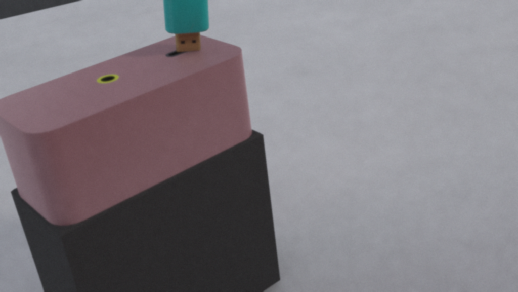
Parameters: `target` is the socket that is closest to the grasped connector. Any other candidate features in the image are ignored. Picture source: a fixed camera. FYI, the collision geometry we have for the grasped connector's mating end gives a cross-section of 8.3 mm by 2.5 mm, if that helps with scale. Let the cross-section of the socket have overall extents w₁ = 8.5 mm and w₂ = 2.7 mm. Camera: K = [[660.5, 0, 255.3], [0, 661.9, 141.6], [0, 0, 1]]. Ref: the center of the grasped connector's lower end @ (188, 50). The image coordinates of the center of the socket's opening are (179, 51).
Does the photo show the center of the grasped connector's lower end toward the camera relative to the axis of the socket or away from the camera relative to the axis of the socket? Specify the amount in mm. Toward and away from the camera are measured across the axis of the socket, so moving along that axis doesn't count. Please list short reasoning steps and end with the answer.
Tip at (188, 50), socket at (179, 51)
Gap along the axis ≈ 0.6 mm
Pushed straight in, it lands at (188, 52)
Its miss has a component of 1.7 px toward the camera
Scale that way ≈ 1.0 px/mm
Offset = 1.7 / 1.0 = 1.7 mm
=> 1.7 mm toward

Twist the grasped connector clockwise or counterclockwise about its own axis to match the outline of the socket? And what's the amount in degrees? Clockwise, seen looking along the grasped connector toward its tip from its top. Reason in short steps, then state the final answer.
Across its tip, its midline runs from (176, 51) to (200, 49)
Matched to the socket, that would run from (178, 53) to (198, 47)
So it's rolled about 29° clockwise
=> 29° counterclockwise

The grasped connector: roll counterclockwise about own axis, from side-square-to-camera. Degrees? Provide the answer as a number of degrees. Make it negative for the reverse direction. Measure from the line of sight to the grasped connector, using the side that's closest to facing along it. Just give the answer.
5

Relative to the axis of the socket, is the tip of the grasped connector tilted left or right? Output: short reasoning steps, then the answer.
Tip at (188, 50)
10 mm back along its center line: (186, 20)
If it were straight, that would be at (183, 21)
The difference has a component of 3.1 px right
At about 3.08 px/mm, that's 3.1 / 3.08 = 1.0 mm
Its top leans asin(1.0 / 10) = 6° that way, so its tip points left
=> Left

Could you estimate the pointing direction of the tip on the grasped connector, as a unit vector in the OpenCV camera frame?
[0.01, 0.90, 0.43]

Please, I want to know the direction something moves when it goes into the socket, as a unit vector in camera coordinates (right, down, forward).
[0.11, 0.88, 0.47]

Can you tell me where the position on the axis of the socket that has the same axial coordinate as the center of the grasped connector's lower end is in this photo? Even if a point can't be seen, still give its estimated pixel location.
(179, 50)
